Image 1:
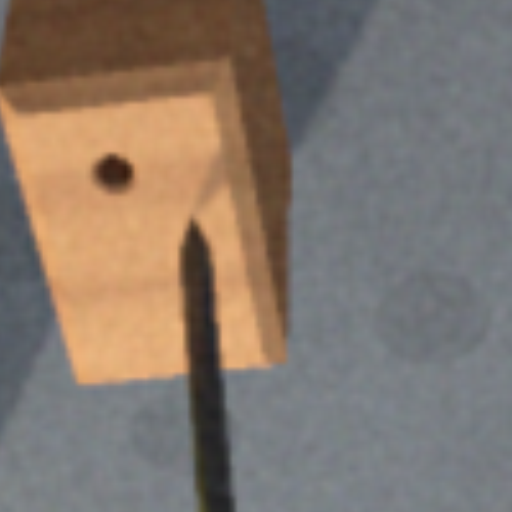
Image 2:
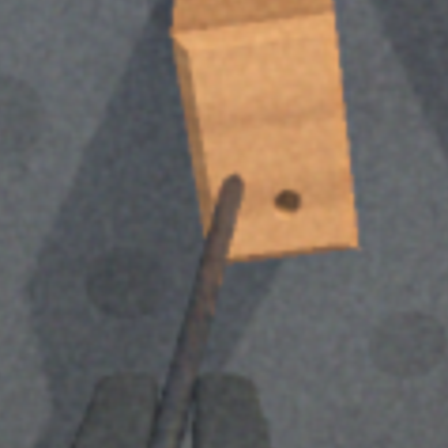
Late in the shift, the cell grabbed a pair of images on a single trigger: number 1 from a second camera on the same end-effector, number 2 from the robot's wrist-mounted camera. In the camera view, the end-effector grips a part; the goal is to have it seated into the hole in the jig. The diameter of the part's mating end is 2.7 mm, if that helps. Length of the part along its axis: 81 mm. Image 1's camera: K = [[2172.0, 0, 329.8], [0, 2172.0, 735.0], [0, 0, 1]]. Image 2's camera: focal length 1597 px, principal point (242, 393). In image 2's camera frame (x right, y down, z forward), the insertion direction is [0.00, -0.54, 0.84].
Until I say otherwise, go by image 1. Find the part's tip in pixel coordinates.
(192, 218)
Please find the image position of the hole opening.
(114, 173)
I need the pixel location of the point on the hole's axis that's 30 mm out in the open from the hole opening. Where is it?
(85, 434)
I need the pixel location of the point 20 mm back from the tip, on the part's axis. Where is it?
(207, 401)
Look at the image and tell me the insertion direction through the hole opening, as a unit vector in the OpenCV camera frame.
[0.00, -0.75, 0.66]
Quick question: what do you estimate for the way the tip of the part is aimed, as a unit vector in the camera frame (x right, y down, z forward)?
[-0.09, -0.80, 0.59]
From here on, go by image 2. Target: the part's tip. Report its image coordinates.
(236, 173)
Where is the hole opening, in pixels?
(287, 204)
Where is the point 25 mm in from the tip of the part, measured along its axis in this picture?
(213, 262)
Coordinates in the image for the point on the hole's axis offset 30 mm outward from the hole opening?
(293, 340)
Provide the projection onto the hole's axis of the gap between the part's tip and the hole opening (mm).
0.2 mm
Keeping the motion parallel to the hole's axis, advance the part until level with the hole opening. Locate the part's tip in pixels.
(236, 172)
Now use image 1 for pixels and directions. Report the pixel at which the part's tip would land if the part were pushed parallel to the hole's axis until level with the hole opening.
(192, 217)
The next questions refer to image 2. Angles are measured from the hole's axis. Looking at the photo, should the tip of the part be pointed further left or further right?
It should be pointed further left.
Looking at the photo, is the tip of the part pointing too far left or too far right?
It's pointing too far right.
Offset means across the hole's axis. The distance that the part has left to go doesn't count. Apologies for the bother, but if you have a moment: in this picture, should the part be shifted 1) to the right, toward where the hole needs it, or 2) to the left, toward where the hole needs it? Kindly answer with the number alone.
1
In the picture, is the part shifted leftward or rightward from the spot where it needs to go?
It's shifted leftward.
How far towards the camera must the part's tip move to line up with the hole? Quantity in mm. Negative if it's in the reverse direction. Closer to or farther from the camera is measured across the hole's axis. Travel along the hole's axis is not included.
-4.1
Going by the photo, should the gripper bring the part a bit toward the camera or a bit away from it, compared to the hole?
A bit away from the camera, 4.1 mm.
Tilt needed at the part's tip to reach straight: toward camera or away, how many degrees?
Toward, 4.7°
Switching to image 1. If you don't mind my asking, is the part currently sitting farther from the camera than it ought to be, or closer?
farther
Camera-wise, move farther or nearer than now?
Nearer
